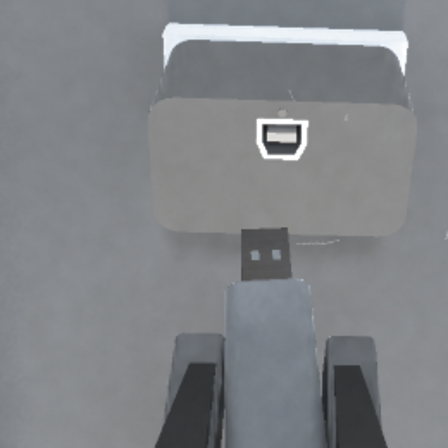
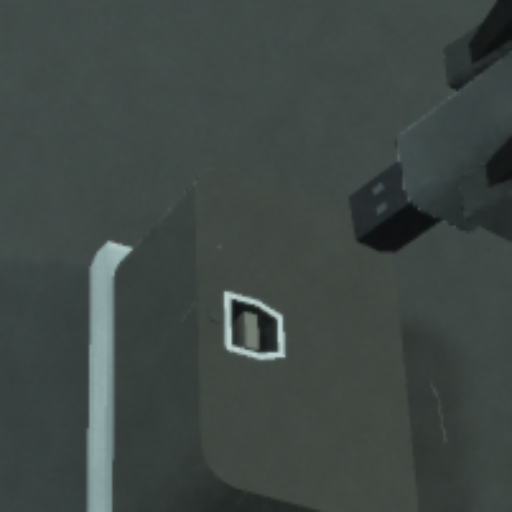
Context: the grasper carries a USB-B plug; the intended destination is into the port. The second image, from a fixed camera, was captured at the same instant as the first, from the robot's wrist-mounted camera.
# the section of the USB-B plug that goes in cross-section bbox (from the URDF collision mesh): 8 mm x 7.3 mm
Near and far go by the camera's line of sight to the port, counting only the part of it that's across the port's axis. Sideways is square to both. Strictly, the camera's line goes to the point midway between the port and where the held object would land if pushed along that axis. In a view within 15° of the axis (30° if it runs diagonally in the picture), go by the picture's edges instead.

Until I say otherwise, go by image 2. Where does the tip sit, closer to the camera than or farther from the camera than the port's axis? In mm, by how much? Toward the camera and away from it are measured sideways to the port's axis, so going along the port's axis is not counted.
2.7 mm closer
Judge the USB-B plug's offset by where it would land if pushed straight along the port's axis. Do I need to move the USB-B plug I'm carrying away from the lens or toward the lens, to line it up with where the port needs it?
I need to move it away from the lens.
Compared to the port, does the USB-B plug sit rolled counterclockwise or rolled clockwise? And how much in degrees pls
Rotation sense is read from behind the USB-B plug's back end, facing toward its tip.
0.0°
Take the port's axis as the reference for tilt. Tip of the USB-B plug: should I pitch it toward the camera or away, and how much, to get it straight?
Away, 11.1°
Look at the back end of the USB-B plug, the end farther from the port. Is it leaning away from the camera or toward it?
Away
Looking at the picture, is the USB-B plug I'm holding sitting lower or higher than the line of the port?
lower
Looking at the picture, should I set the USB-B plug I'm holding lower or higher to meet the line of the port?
higher
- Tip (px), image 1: [263, 241]
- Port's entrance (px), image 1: [281, 139]
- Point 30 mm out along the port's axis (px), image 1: [278, 229]
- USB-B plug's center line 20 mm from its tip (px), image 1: [269, 347]
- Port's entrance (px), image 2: [254, 328]
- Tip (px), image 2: [371, 228]
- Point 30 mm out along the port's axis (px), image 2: [359, 233]
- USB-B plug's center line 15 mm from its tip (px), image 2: [449, 173]
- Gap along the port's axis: 34.7 mm
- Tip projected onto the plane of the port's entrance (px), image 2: [247, 339]
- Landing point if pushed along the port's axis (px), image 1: [270, 134]
